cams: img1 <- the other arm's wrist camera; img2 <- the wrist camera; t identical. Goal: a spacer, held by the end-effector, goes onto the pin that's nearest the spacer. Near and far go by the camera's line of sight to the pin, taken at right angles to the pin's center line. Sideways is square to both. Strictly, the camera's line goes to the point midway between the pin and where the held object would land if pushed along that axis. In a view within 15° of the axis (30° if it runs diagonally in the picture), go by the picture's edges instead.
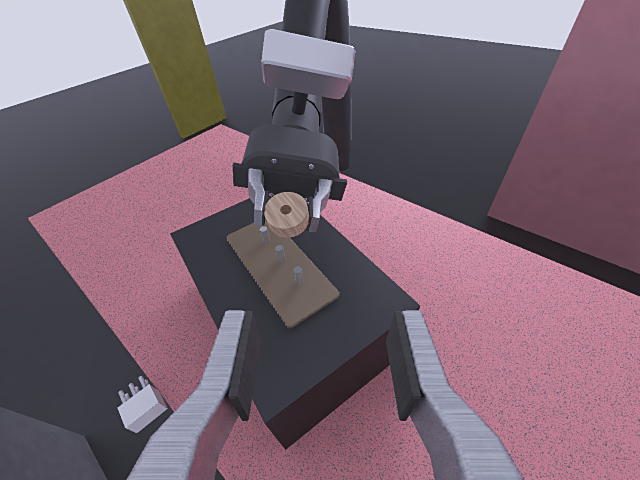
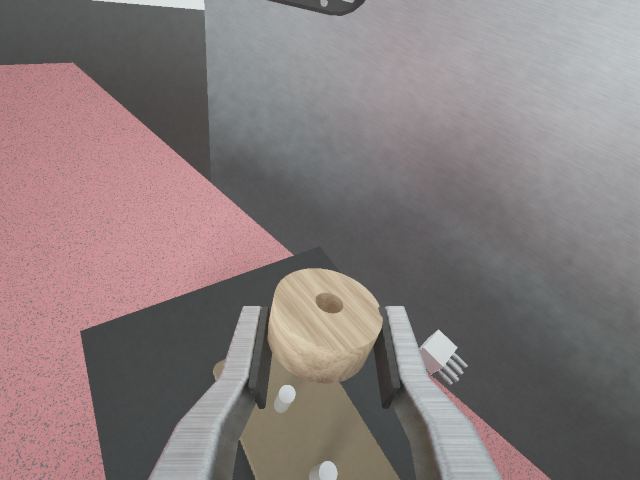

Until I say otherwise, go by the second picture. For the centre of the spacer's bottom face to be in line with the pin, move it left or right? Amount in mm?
right, 1 mm
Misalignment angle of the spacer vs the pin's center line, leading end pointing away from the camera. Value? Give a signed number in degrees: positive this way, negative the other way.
-14
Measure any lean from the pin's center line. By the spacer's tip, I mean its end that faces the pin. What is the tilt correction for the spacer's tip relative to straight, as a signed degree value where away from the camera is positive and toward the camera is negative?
+14°
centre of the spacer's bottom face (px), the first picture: (288, 219)
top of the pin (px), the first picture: (297, 269)
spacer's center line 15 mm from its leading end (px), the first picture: (286, 210)
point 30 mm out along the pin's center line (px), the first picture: (293, 250)
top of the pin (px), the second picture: (287, 393)
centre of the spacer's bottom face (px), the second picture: (318, 335)
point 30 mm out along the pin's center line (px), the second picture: (297, 375)
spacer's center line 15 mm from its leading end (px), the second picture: (328, 304)
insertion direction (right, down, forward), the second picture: [-0.24, 0.67, 0.70]
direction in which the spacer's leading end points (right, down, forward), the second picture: [-0.23, 0.84, 0.49]
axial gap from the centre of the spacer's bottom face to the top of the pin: 71 mm
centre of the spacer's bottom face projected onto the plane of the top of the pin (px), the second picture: (286, 392)
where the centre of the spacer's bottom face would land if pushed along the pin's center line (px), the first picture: (298, 270)
